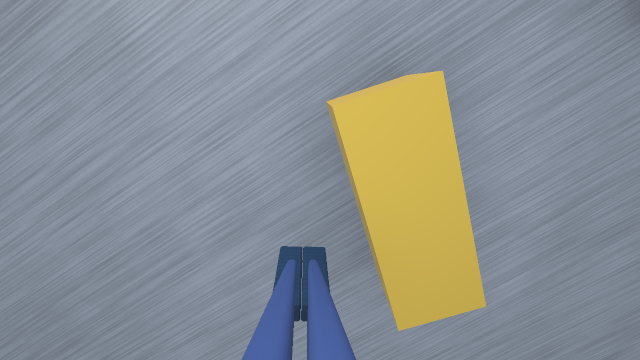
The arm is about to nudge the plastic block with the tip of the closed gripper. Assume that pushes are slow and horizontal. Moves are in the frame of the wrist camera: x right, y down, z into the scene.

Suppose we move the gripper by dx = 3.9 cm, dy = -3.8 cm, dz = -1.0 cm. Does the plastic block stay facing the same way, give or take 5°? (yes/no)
no

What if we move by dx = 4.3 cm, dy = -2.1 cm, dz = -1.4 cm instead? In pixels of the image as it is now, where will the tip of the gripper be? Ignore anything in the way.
(405, 210)
